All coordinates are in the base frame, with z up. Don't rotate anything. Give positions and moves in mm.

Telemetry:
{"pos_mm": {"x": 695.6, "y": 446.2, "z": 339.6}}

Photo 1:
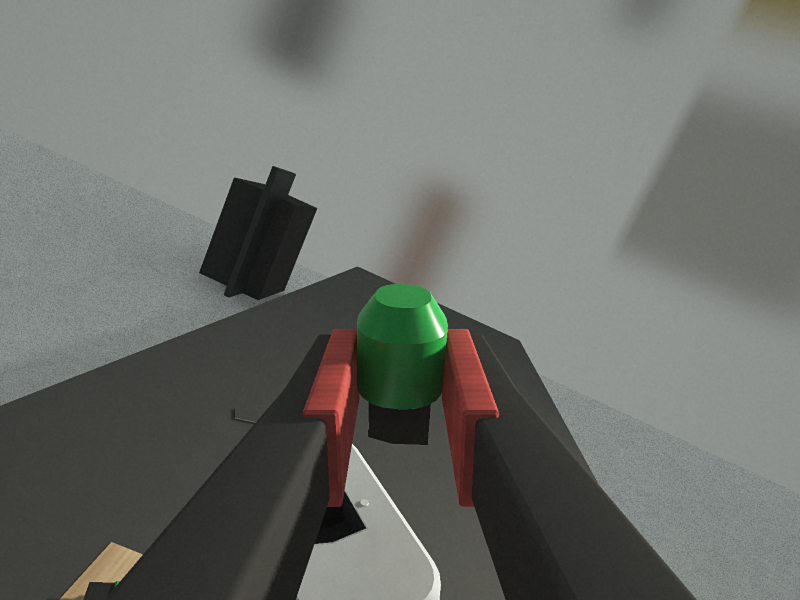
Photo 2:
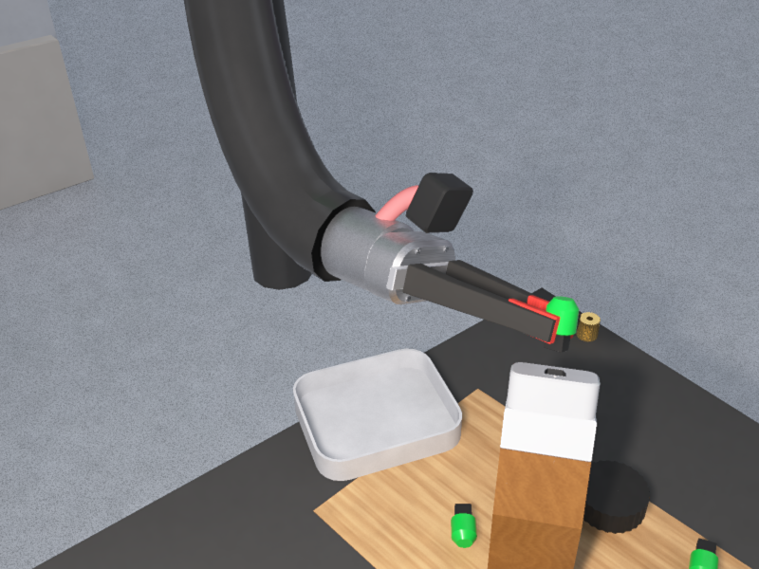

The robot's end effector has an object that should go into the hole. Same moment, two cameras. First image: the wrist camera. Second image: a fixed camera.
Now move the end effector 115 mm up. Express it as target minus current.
{"x": 0.0, "y": 0.0, "z": 115.0}
